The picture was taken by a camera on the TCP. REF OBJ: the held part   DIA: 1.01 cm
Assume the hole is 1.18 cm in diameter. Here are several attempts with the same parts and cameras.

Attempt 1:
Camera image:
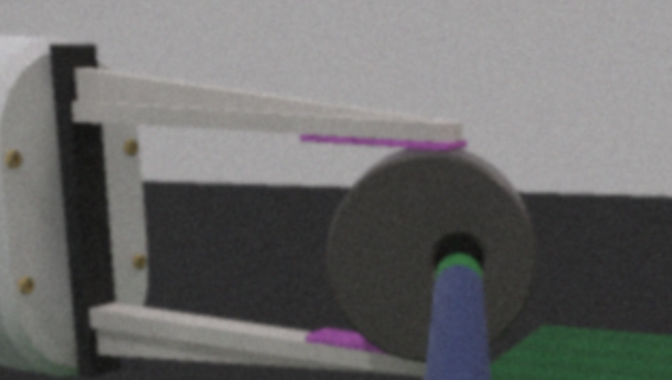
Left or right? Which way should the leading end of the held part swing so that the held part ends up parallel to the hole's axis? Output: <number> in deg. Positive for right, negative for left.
0
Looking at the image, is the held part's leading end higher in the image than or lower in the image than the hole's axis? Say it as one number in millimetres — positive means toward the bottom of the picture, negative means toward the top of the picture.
0.0
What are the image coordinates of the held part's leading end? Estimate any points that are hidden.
(458, 276)
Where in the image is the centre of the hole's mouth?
(459, 262)
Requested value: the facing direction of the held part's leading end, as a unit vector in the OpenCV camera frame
[0.01, -0.31, 0.95]

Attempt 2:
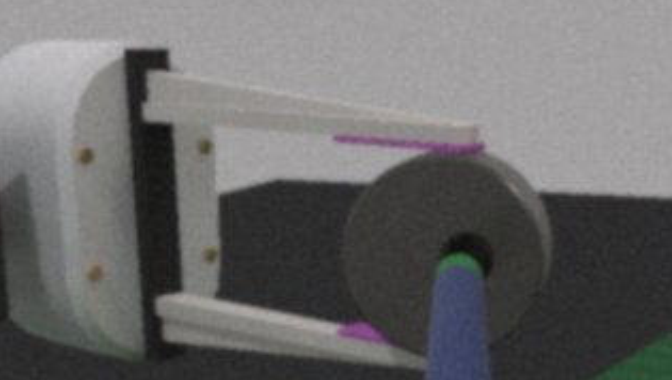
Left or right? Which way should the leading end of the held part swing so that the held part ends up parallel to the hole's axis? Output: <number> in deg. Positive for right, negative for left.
9
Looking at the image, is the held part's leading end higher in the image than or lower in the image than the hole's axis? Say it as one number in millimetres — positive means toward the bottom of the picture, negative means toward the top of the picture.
-1.0
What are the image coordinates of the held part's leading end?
(458, 276)
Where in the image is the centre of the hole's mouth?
(467, 261)
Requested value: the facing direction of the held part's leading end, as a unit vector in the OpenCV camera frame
[0.01, -0.31, 0.95]

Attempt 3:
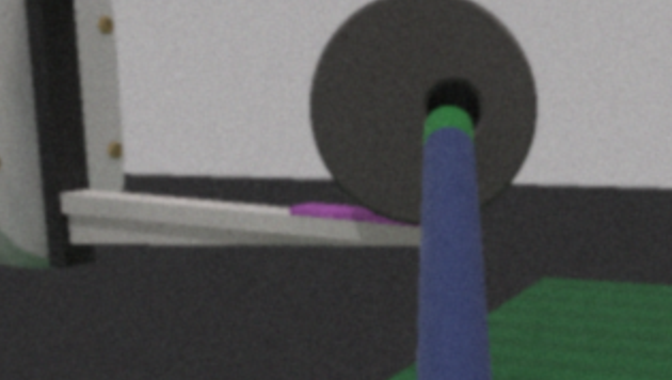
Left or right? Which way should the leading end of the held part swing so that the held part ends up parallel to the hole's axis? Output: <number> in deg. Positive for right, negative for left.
1
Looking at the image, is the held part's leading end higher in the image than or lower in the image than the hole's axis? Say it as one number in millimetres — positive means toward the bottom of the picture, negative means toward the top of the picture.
2.9
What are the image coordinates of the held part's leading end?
(448, 129)
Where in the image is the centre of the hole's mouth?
(453, 111)
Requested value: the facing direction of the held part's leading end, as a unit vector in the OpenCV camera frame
[-0.01, -0.53, 0.85]

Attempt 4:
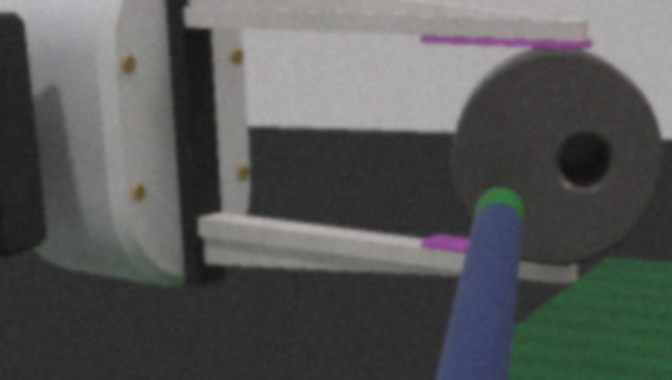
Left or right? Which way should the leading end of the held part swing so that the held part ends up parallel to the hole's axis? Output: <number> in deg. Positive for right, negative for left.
-2
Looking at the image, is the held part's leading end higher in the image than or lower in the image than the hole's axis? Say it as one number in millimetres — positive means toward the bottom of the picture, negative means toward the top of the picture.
6.3
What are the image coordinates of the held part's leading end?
(500, 210)
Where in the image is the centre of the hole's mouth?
(585, 162)
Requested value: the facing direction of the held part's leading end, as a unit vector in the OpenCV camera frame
[0.08, -0.42, 0.91]

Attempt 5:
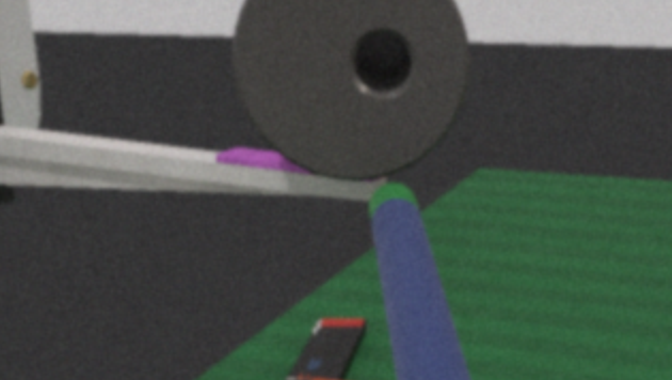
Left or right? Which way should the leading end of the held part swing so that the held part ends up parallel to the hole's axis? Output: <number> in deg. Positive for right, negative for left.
3
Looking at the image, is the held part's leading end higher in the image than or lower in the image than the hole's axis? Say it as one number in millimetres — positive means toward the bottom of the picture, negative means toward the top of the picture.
28.3
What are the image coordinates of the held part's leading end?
(392, 205)
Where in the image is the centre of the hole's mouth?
(383, 64)
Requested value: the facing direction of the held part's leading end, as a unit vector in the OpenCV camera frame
[-0.10, -0.42, 0.90]

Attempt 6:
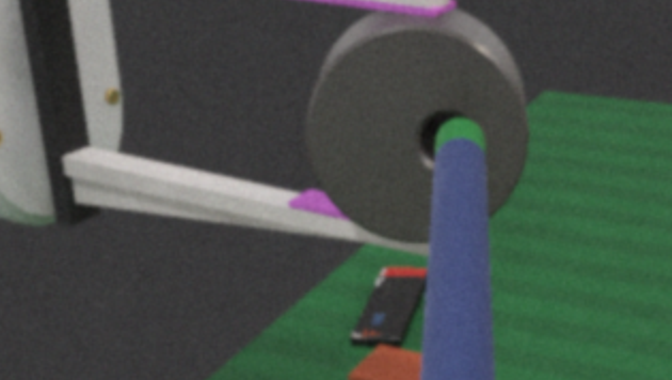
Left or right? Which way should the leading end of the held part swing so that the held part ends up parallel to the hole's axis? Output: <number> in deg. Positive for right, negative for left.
0
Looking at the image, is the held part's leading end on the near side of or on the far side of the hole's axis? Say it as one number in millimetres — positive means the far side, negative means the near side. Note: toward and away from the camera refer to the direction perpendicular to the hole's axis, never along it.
-4.3
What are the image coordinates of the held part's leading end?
(460, 141)
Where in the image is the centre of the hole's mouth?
(446, 141)
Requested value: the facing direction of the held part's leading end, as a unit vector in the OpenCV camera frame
[0.01, -0.52, 0.86]

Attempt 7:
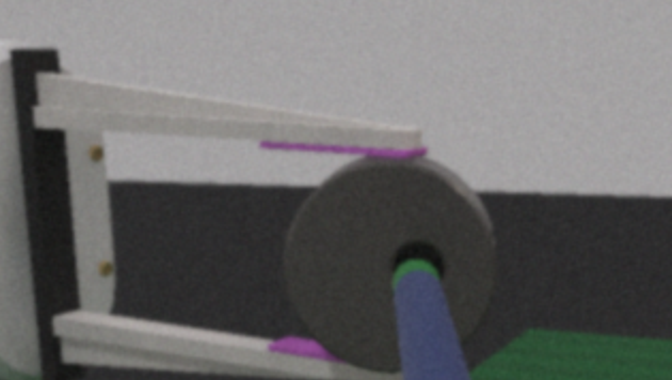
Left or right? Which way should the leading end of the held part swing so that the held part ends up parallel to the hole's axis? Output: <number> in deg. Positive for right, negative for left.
4
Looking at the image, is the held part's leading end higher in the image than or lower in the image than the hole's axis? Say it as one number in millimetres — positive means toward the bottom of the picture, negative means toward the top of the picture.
-0.1
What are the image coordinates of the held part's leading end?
(416, 282)
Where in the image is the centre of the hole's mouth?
(418, 271)
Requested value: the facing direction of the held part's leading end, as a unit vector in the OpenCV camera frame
[-0.06, -0.30, 0.95]

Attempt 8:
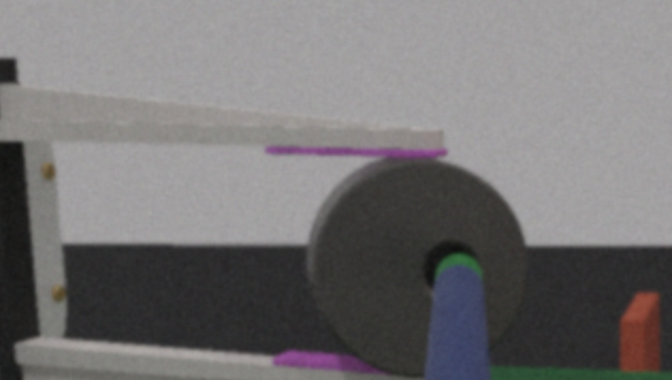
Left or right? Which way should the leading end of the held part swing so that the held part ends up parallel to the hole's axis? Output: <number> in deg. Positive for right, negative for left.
-10
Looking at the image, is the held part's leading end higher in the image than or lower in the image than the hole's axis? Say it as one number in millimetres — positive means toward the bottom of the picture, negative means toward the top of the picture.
-0.2
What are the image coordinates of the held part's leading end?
(458, 276)
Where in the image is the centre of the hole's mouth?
(451, 272)
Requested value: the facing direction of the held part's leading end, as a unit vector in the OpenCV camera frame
[0.01, -0.31, 0.95]
